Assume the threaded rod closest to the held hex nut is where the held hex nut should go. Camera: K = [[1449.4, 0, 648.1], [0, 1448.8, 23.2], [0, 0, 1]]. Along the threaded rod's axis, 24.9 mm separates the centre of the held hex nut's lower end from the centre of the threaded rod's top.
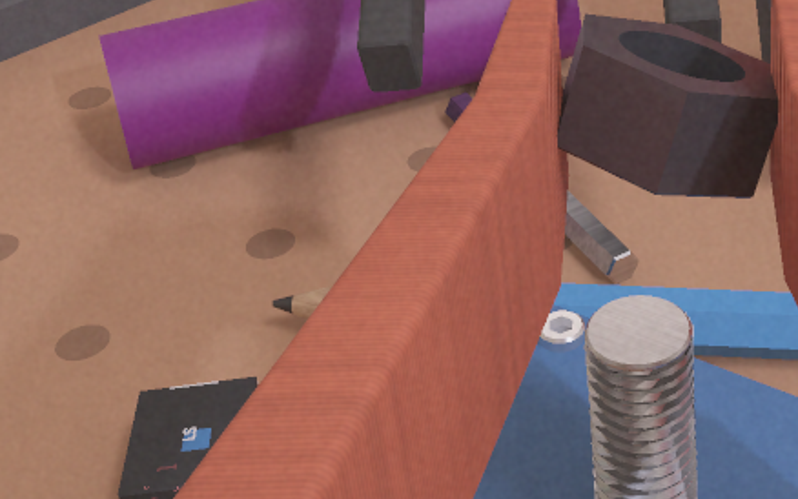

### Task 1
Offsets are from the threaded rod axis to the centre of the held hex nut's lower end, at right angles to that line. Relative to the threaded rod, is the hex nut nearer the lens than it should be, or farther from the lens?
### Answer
Nearer
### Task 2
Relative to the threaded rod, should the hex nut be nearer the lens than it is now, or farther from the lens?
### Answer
Farther
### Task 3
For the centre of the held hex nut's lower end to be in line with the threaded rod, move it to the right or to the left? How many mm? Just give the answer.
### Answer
2.1 mm left
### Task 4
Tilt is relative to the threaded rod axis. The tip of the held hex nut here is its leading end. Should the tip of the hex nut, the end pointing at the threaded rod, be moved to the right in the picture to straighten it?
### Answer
Yes
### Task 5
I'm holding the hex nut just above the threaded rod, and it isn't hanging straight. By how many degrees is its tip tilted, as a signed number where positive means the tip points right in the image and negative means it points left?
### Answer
-18°
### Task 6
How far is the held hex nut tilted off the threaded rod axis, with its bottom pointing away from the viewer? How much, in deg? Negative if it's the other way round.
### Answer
-15
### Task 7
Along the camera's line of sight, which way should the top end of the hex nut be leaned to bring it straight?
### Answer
Toward the camera
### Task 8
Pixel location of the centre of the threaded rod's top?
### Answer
(638, 328)
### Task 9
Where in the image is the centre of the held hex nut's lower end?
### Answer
(652, 153)
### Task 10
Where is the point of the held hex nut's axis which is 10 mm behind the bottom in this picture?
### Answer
(681, 57)
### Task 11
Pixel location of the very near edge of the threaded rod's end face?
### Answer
(639, 366)
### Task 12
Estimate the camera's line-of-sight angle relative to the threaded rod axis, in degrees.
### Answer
48
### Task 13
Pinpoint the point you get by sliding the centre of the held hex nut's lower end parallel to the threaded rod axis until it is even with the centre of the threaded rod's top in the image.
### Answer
(659, 348)
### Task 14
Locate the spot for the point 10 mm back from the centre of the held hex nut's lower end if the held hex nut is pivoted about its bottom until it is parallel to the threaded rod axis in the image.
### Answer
(648, 64)
